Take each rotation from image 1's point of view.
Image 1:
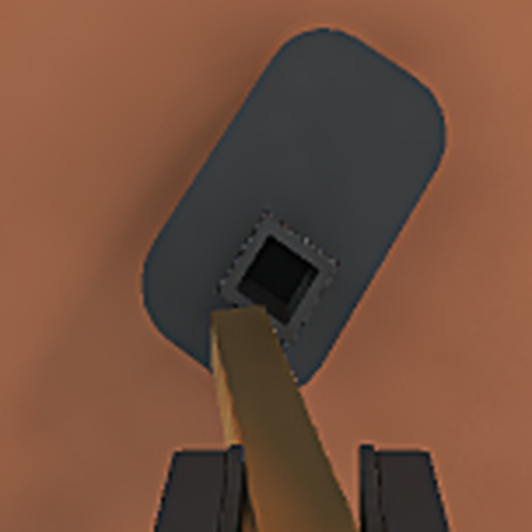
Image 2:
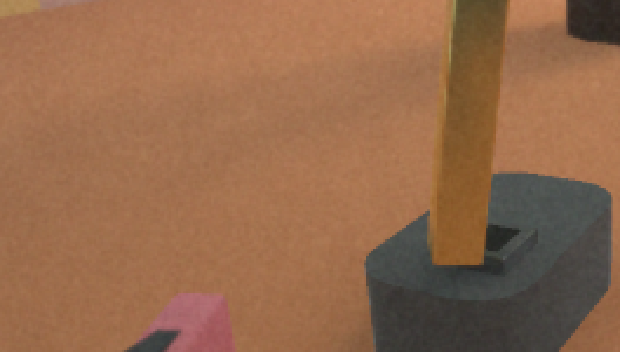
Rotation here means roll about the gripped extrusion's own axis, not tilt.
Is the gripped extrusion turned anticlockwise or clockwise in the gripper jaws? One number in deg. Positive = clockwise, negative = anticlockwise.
-4.2
